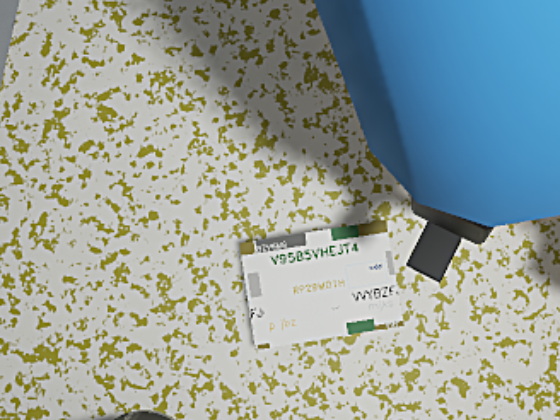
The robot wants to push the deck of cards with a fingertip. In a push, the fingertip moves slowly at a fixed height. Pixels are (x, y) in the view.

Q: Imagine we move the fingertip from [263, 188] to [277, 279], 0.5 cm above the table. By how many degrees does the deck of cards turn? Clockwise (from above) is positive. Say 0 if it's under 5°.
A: -29
